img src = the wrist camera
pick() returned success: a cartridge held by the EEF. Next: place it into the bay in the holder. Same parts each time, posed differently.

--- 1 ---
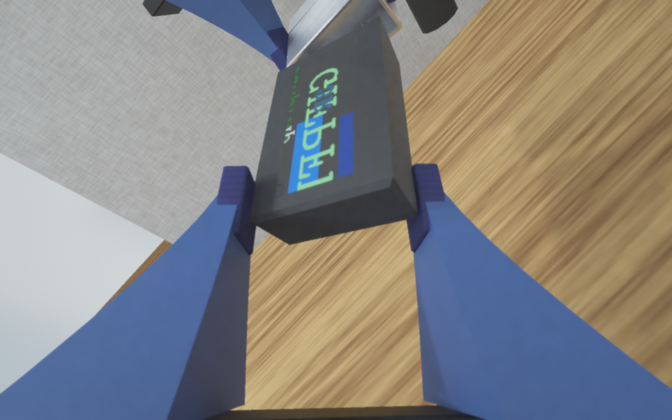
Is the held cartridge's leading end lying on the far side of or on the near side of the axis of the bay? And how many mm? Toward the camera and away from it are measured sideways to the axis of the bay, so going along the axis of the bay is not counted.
near side, 2.1 mm
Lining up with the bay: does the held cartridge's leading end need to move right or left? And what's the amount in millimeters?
right, 1.9 mm
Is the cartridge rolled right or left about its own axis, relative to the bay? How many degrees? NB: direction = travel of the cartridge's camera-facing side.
right, 15 degrees
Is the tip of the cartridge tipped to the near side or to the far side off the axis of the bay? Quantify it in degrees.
0 degrees
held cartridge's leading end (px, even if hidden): x=337, y=65
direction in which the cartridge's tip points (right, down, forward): [0.03, -0.86, 0.50]

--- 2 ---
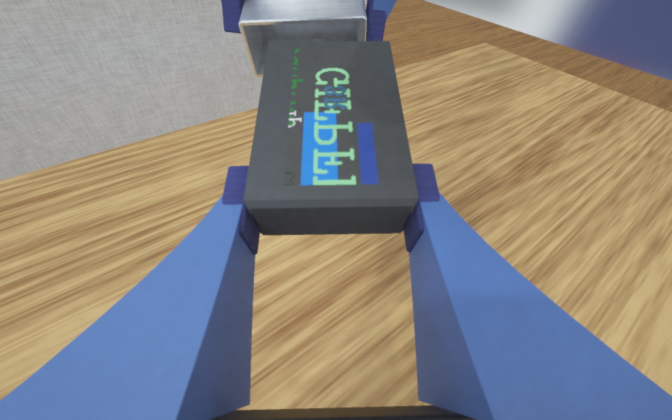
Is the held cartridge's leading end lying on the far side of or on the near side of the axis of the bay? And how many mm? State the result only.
far side, 0.2 mm
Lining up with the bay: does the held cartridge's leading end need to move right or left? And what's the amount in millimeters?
left, 8.2 mm
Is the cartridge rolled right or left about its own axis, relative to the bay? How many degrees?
right, 2 degrees
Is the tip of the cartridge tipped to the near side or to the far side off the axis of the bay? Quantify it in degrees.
0 degrees
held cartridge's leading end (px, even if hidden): x=329, y=63
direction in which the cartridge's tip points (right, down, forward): [-0.02, -0.87, 0.49]

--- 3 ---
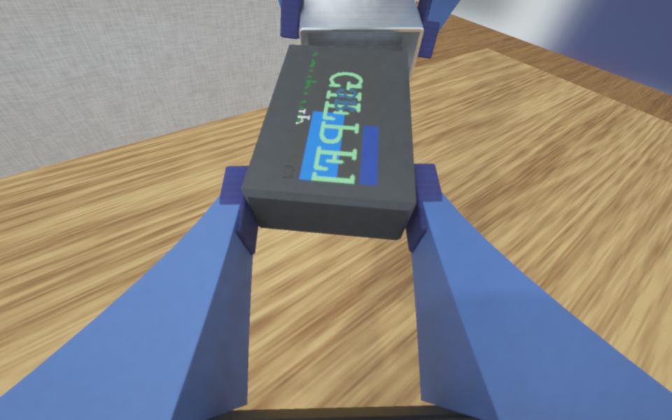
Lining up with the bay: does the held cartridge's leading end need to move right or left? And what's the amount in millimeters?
right, 4.6 mm
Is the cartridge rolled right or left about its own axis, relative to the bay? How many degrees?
0 degrees
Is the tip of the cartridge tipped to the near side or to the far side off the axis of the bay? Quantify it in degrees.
far side, 4 degrees
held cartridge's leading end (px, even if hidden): x=347, y=70
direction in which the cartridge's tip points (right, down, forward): [0.10, -0.84, 0.53]

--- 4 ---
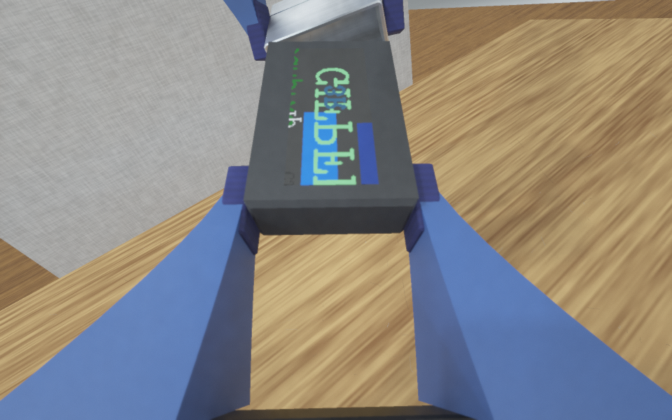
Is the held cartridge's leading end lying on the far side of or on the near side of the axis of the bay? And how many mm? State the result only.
near side, 0.1 mm
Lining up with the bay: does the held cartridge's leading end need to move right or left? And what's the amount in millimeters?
right, 0.2 mm
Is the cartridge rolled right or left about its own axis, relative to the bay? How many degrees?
right, 18 degrees
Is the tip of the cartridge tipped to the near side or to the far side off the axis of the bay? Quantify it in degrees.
near side, 6 degrees
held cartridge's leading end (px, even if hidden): x=329, y=63
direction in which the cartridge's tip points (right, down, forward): [-0.02, -0.87, 0.49]

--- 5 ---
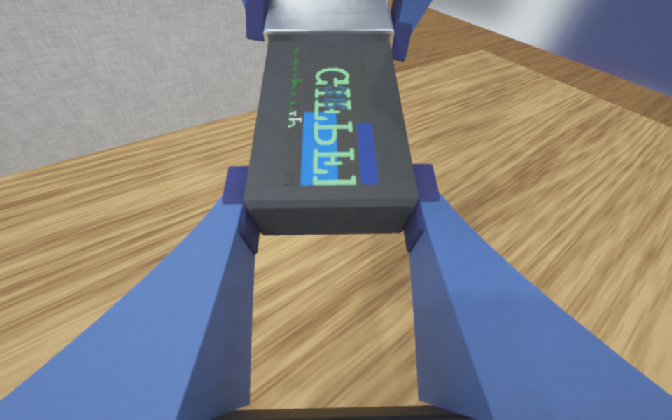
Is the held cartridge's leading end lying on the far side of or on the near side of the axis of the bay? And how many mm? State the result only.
0.0 mm
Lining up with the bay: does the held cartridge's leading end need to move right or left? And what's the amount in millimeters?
0.0 mm
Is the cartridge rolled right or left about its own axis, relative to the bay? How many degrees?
0 degrees
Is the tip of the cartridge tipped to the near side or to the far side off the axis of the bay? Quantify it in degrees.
0 degrees
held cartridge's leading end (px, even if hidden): x=329, y=63
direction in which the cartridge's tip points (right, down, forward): [-0.02, -0.87, 0.49]
